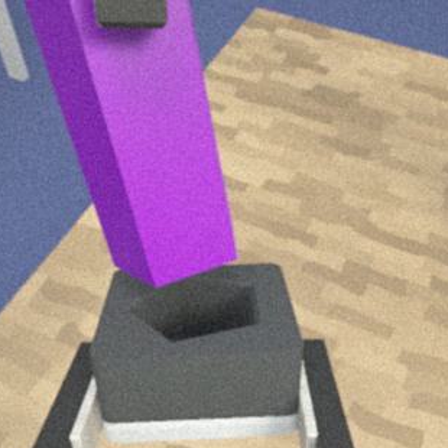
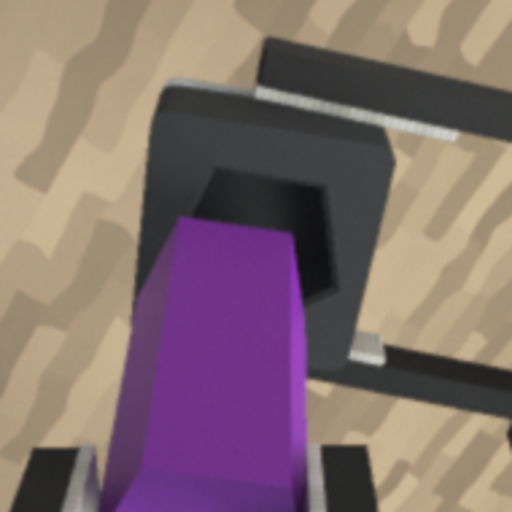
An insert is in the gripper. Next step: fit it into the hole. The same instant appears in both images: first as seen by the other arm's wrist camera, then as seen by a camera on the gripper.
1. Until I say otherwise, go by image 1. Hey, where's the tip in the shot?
[180, 253]
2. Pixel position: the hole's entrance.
[197, 303]
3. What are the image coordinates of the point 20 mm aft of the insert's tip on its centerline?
[157, 163]
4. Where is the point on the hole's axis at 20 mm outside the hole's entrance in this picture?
[192, 218]
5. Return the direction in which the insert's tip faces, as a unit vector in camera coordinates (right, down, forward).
[0.18, 0.81, 0.55]
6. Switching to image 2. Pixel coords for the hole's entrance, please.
[256, 251]
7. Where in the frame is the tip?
[225, 289]
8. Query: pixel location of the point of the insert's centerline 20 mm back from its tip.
[218, 364]
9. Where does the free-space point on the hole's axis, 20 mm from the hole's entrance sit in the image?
[255, 301]
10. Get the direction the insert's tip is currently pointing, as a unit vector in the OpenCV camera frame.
[0.03, -0.71, 0.71]
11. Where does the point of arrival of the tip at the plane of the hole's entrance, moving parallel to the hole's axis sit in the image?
[226, 264]
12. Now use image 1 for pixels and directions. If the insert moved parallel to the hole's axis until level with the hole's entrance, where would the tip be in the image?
[183, 294]
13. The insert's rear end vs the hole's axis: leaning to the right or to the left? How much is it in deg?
left, 10 deg
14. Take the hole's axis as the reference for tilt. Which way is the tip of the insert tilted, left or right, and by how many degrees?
Right, 10 degrees
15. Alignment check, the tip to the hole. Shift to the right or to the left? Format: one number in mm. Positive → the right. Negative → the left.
3.0
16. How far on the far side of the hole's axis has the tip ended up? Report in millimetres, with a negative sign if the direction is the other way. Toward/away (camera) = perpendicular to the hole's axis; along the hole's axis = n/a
4.8
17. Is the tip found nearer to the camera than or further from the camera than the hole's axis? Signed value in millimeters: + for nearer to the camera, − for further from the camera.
-4.8
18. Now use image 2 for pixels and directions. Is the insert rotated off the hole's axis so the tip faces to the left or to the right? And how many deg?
right, 1 deg
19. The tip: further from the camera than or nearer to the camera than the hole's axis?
further
